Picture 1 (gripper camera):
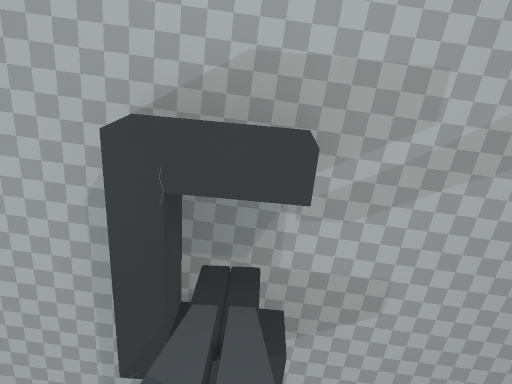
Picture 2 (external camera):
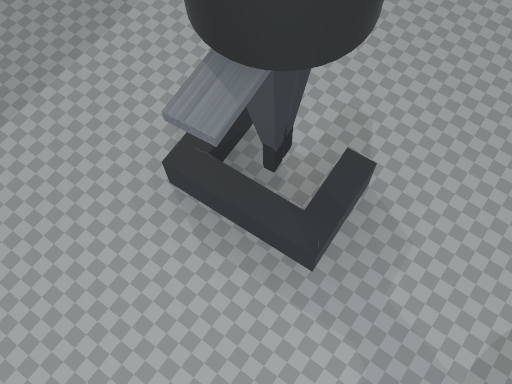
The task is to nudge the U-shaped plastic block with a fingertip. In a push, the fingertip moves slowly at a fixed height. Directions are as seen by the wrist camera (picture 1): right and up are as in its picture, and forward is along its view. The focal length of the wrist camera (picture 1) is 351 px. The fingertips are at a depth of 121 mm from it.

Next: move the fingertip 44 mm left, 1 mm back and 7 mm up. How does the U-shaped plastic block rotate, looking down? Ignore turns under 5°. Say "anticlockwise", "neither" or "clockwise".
neither

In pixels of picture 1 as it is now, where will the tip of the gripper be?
(102, 254)

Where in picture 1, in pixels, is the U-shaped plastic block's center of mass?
(190, 258)
